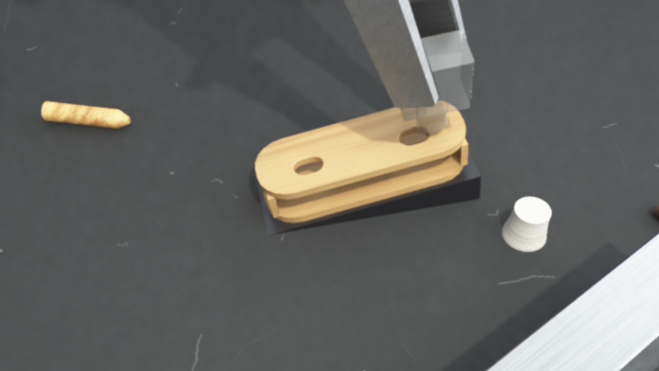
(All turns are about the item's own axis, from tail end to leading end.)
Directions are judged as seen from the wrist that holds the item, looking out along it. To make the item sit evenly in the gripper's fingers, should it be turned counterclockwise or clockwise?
clockwise
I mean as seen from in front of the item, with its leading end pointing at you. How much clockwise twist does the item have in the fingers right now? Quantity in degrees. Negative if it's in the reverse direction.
32
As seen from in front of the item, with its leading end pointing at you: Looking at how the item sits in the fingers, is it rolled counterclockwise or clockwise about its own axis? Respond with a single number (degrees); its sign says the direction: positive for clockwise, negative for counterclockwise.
32
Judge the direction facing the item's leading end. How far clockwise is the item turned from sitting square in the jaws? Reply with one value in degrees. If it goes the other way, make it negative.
32
